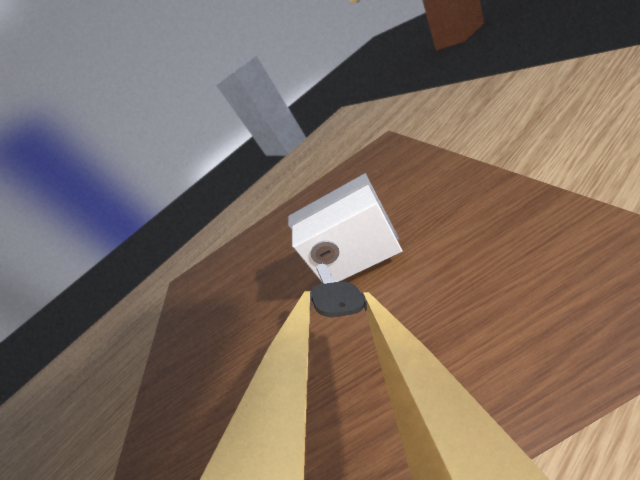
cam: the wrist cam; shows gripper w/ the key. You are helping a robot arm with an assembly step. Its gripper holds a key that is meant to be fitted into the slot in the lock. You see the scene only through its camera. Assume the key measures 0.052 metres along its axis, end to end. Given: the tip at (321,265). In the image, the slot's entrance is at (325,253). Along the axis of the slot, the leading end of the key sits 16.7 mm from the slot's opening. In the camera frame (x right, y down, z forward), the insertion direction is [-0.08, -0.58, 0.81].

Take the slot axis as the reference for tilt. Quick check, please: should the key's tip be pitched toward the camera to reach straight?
Yes
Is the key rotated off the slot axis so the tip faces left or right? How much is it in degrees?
Left, 10°
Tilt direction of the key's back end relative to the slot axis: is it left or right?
Right
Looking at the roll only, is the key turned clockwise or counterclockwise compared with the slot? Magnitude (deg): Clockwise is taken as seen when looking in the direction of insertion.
Hard to tell from this view: probably between 44° clockwise and 16° clockwise. A closer look or another angle would help.
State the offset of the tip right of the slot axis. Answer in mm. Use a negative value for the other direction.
-3.8
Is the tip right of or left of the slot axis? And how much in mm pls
Left, 3.8 mm
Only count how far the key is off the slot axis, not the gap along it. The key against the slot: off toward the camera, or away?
toward the camera
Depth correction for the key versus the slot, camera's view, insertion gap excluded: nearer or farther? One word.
farther
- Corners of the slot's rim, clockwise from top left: (319,255), (329,249), (331,252), (320,257)
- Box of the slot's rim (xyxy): [319, 249, 331, 257]
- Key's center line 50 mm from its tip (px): (343,310)
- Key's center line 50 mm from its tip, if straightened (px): (329,325)
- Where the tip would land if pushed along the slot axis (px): (319,250)
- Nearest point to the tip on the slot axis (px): (327,268)
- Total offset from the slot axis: 5.5 mm
